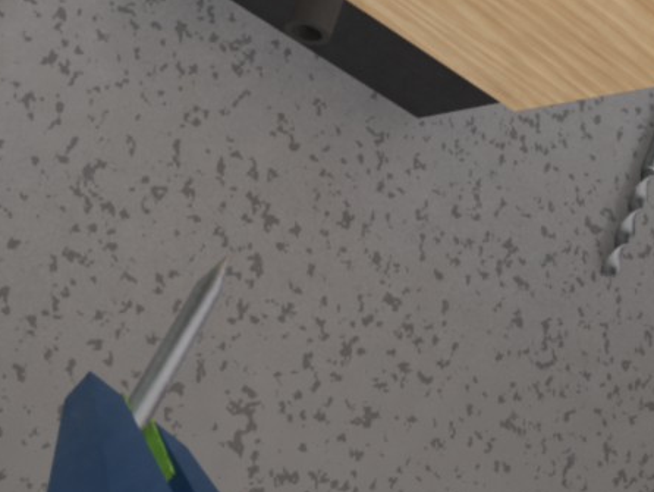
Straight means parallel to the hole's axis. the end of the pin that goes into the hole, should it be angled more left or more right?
left
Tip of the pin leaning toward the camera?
No
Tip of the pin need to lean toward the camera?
Yes
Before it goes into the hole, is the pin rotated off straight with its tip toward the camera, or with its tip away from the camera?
It's rotated with its tip away from the camera.
